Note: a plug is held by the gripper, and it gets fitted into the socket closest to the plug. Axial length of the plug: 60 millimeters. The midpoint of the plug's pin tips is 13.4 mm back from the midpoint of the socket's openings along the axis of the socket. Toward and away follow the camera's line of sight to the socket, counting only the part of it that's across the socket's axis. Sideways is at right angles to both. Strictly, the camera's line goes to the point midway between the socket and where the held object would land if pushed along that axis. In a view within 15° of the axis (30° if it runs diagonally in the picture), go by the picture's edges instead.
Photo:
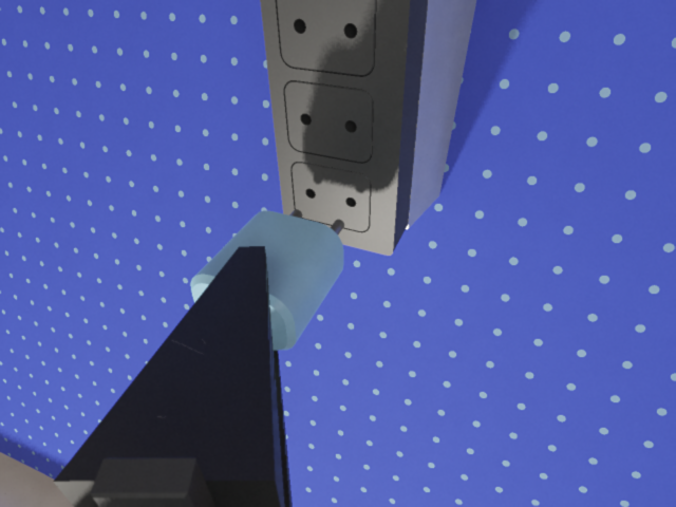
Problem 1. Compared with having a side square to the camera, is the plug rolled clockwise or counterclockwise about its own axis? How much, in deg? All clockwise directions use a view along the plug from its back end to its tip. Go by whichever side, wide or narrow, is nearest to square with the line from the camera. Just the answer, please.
Counterclockwise, 33°
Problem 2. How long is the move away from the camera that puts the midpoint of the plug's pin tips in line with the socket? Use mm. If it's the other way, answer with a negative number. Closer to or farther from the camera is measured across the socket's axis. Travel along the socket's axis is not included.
-1
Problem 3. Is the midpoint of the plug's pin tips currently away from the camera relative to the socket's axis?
Yes
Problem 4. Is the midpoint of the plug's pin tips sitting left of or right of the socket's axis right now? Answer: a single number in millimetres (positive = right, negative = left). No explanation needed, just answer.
2
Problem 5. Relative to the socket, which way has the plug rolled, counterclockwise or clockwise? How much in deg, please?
0°
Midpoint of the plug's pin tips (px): x=318, y=218
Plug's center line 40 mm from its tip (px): x=270, y=278
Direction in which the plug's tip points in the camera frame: [0.40, -0.58, 0.71]
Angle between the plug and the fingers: 23°
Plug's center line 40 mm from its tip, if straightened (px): x=270, y=277
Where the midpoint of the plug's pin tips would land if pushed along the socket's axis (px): x=332, y=201
